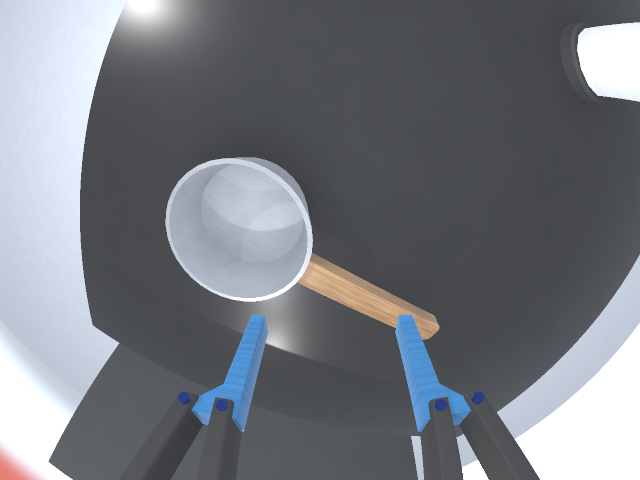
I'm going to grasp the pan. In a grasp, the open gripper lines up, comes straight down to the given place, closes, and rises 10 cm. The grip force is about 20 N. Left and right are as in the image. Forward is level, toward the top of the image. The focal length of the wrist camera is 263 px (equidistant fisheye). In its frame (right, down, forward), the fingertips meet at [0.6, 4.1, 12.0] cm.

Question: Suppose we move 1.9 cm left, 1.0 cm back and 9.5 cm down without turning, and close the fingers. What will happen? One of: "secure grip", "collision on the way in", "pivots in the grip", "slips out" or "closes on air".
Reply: pivots in the grip

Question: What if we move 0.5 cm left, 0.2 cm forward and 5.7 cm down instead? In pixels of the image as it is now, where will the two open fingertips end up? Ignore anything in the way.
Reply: [276, 260] and [372, 260]

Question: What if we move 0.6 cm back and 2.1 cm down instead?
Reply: [275, 306] and [387, 306]
